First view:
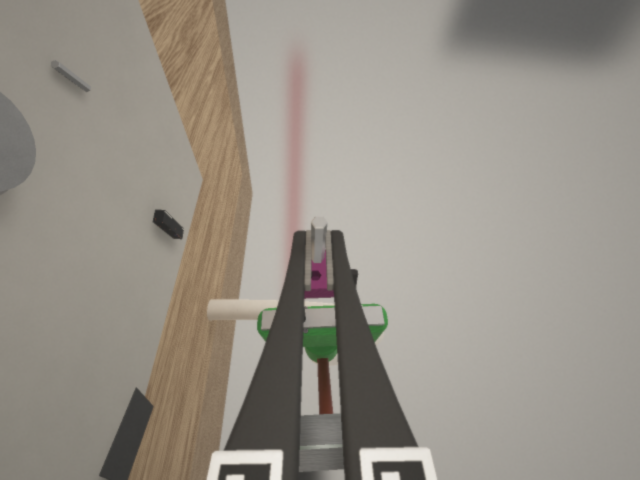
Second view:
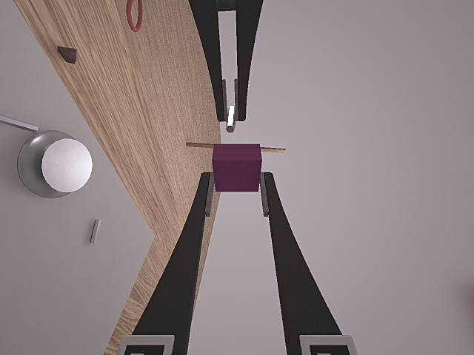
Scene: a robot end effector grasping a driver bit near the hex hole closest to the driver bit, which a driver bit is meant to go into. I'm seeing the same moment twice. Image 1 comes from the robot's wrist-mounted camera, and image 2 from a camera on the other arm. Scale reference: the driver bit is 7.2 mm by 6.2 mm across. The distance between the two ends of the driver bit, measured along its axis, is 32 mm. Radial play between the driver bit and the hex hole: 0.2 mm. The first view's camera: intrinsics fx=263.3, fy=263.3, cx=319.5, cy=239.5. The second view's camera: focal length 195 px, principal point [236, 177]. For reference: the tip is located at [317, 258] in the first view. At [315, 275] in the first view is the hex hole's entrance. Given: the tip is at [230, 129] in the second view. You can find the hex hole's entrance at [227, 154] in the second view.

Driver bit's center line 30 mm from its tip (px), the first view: [319, 224]
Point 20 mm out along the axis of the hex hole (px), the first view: [315, 259]
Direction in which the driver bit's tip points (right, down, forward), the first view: [-0.03, 0.54, 0.84]
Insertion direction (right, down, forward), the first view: [0.00, 0.55, 0.84]
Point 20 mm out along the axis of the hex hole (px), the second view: [228, 137]
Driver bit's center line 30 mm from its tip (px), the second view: [232, 110]
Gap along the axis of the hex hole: 26.7 mm
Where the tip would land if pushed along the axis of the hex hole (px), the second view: [229, 151]
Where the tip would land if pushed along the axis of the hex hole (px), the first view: [317, 279]
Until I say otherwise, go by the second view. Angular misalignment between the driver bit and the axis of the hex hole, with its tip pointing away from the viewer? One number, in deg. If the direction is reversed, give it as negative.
0.9
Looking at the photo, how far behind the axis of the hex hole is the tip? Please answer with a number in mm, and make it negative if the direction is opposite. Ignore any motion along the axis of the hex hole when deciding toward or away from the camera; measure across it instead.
-2.9
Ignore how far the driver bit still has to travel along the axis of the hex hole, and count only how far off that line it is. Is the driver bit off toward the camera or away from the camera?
toward the camera
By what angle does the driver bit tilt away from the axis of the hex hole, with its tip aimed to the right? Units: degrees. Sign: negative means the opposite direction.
-1.6
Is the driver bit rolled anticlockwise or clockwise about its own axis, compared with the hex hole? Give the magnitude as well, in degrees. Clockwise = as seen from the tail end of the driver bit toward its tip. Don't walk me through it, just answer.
Clockwise, 1.7°
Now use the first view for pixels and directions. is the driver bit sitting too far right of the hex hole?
yes
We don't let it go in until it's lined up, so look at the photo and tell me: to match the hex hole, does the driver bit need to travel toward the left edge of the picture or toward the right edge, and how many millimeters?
Toward the left edge, 1.3 mm
